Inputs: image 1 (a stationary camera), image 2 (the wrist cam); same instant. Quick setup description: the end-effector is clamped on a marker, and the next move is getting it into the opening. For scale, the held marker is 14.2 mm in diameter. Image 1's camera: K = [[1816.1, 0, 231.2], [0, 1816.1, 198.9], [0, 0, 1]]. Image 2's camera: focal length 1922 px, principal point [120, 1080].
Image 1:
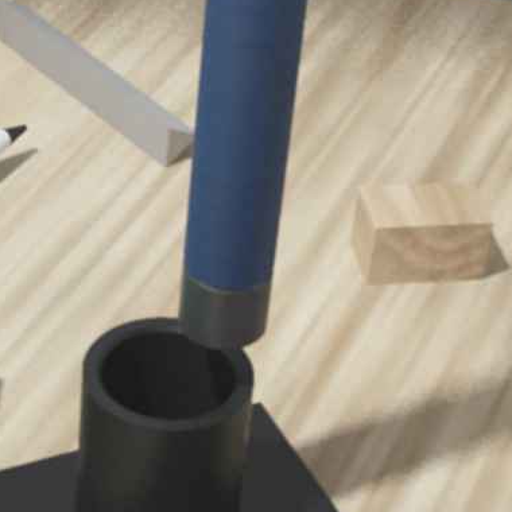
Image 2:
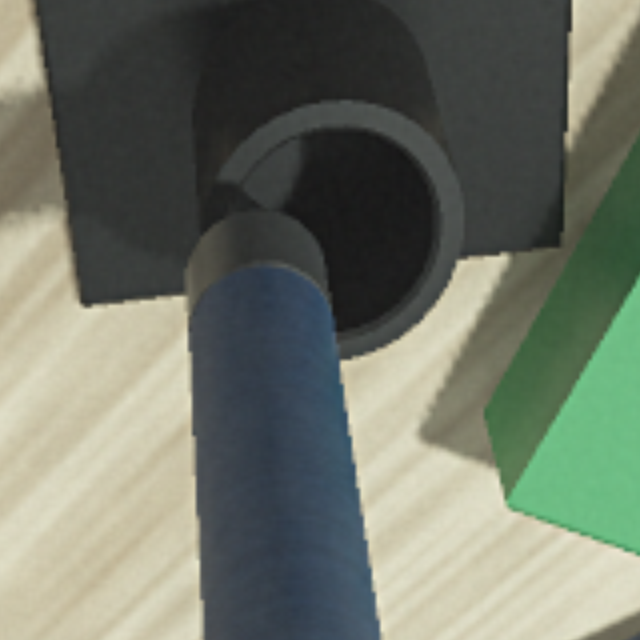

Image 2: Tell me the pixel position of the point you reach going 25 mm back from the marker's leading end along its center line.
[267, 401]
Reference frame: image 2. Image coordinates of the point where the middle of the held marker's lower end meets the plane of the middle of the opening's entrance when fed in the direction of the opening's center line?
[251, 241]
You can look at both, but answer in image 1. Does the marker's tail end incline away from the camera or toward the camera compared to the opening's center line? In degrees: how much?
0°
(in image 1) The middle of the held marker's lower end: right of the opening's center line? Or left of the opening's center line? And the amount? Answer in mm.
7.7 mm right
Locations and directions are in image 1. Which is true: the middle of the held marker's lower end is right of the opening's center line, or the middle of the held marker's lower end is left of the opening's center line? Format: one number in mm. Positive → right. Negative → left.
7.7
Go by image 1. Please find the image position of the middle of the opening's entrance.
[168, 371]
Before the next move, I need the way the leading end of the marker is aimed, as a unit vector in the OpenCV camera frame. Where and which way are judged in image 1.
[-0.09, 0.81, 0.57]
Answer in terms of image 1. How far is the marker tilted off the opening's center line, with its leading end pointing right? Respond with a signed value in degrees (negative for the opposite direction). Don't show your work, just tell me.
0
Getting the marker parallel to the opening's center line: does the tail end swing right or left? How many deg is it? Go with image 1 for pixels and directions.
0°
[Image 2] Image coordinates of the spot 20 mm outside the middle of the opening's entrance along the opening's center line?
[346, 331]
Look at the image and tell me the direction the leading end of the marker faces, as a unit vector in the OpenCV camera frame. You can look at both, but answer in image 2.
[0.00, -0.75, 0.67]
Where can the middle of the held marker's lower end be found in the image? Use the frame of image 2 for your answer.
[255, 275]
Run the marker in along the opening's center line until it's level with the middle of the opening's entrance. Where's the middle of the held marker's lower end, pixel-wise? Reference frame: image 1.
[218, 362]
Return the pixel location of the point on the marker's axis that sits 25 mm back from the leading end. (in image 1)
[235, 195]
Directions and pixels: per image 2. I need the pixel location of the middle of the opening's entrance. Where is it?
[331, 238]
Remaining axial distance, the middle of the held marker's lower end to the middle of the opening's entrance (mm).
7.6 mm
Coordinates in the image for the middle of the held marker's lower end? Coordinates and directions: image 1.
[221, 325]
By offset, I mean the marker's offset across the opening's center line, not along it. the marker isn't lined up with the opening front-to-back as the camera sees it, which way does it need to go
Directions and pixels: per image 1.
forward, toward the camera
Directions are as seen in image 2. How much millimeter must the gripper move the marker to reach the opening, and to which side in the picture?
8.2 mm to the right
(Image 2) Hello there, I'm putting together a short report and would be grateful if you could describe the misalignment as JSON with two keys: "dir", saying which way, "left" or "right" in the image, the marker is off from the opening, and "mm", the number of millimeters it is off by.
{"dir": "left", "mm": 8.2}
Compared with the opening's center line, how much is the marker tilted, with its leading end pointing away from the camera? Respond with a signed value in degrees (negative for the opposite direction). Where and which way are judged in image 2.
0
